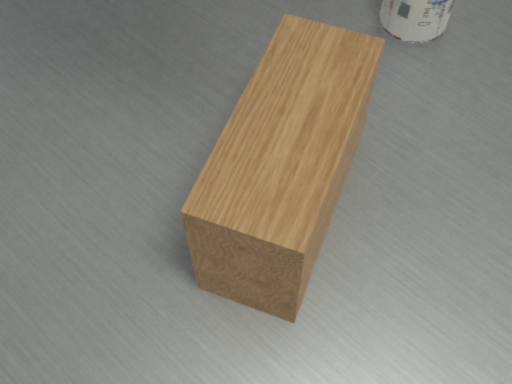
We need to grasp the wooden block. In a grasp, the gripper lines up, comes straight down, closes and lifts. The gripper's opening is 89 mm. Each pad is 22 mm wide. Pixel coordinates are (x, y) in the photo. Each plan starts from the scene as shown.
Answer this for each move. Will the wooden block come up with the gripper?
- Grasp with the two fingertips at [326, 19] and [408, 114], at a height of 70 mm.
No
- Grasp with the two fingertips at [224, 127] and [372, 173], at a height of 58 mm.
Yes
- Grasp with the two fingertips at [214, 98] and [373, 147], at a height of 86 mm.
Yes
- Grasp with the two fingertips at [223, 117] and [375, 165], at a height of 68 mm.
Yes
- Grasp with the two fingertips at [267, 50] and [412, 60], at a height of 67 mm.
No
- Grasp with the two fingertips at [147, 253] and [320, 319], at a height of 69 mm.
No
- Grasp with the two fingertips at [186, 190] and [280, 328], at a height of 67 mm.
No
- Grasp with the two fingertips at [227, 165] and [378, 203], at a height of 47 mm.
Yes
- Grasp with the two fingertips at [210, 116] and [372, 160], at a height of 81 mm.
Yes
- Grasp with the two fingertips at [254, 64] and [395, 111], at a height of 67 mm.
Yes
